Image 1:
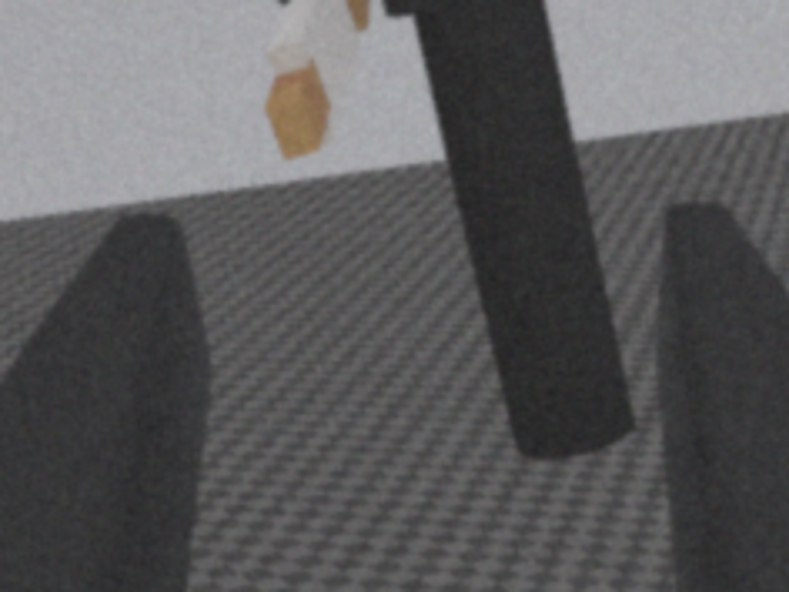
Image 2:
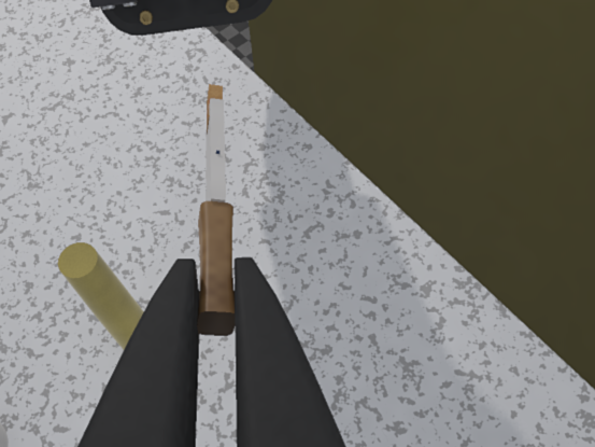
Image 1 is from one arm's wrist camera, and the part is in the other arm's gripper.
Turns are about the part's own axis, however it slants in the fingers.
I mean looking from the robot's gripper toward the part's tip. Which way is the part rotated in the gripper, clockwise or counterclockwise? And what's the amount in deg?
clockwise, 10°
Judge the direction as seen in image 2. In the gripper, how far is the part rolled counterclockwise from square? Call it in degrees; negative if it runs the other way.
-10
